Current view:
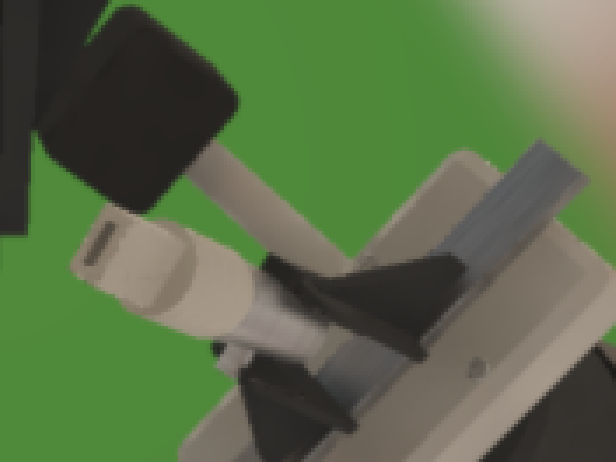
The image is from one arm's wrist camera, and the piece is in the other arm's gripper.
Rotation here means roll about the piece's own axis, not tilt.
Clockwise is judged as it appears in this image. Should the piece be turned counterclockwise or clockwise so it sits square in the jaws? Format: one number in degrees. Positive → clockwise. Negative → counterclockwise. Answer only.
13
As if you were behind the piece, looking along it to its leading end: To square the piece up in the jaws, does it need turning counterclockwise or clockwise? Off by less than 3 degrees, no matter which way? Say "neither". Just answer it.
counterclockwise
